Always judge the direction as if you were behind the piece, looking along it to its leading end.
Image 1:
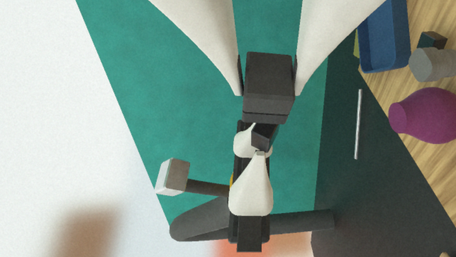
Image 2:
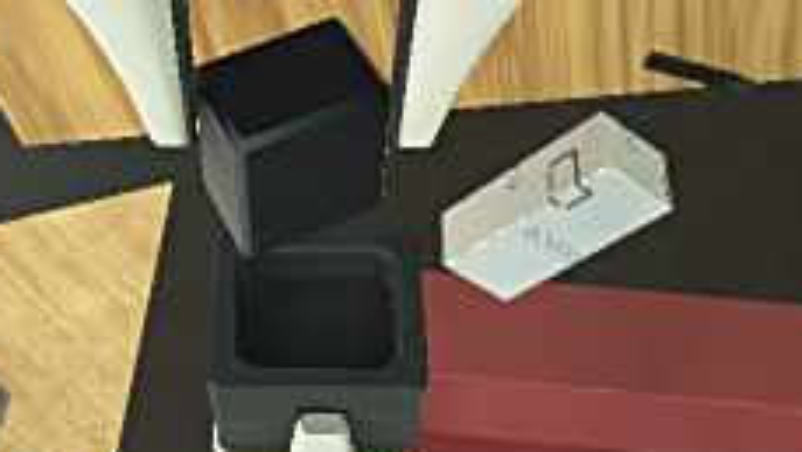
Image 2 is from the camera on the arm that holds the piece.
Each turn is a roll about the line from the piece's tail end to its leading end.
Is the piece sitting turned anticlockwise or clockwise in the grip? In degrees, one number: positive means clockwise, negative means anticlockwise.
-26
